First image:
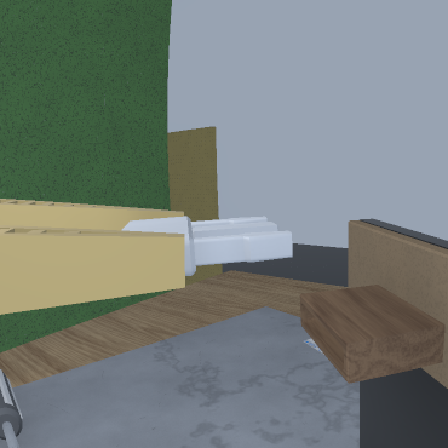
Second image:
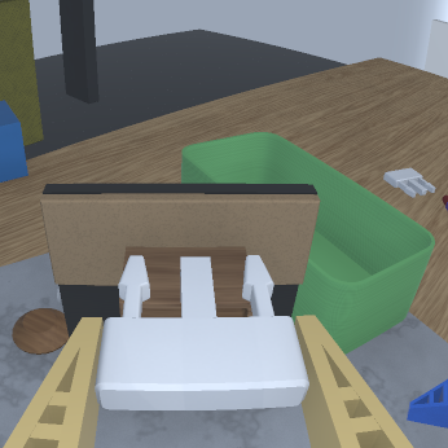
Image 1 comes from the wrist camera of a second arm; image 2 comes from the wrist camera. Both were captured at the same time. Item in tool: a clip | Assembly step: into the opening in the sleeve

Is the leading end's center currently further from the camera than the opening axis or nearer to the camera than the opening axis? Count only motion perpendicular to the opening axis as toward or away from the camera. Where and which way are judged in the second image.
Nearer
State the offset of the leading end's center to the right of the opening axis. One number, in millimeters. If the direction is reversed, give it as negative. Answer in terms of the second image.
2.8
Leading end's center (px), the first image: [276, 234]
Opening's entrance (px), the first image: [320, 333]
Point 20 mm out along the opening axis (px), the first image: [254, 342]
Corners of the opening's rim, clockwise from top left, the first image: [301, 302], [343, 348], [343, 371], [302, 322]
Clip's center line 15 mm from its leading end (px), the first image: [221, 238]
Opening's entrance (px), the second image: [187, 316]
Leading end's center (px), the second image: [194, 264]
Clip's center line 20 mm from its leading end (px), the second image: [198, 319]
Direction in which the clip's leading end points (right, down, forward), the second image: [0.01, -0.54, 0.84]
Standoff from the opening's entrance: 11.9 mm
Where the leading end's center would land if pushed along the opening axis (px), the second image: [193, 238]
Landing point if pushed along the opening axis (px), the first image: [318, 230]
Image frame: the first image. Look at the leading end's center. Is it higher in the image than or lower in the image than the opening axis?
Higher
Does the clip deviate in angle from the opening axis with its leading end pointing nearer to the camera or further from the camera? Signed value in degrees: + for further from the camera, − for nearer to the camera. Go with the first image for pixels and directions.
0
